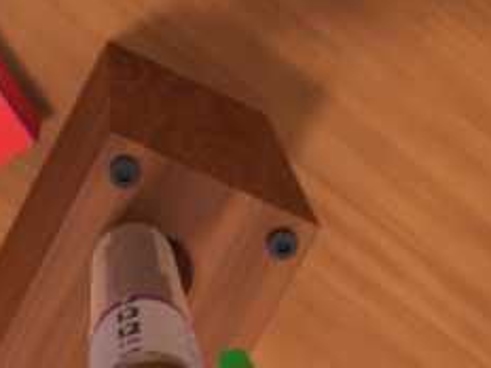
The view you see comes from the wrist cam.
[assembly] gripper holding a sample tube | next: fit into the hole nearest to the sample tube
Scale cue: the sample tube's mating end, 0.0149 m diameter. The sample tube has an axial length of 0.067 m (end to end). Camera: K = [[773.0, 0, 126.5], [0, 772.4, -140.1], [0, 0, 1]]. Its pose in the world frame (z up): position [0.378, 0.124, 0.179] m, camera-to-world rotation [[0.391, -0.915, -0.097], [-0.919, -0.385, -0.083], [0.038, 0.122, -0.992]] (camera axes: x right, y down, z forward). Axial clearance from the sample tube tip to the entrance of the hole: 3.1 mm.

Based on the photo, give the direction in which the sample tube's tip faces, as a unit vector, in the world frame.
[-0.24, -0.10, -0.96]
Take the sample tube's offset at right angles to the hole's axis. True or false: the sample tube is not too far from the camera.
True
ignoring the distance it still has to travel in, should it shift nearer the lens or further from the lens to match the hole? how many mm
further from the lens, 5.5 mm
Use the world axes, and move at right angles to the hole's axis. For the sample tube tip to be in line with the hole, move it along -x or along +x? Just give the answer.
-x
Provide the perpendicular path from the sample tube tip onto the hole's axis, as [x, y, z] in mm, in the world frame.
[-3.2, -5.6, 0.0]
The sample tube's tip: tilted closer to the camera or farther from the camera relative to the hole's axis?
Farther
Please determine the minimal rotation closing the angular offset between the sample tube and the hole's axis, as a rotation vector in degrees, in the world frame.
[6, -14, 0]
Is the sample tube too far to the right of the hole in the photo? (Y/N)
N
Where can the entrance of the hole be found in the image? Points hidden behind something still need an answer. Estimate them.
(153, 278)
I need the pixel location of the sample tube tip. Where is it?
(133, 264)
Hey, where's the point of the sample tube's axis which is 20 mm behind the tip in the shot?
(138, 312)
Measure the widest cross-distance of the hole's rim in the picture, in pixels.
83
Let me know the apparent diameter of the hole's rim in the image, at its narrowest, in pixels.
76
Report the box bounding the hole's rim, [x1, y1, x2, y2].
[112, 240, 194, 317]
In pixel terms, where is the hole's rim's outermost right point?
(194, 274)
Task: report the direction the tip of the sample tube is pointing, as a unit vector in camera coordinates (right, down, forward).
[-0.04, 0.15, 0.99]
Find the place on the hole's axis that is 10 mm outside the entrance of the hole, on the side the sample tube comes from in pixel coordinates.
(157, 317)
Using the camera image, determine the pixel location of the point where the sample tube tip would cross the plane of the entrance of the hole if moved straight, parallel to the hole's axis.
(132, 253)
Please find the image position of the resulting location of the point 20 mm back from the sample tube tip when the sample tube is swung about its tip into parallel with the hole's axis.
(139, 347)
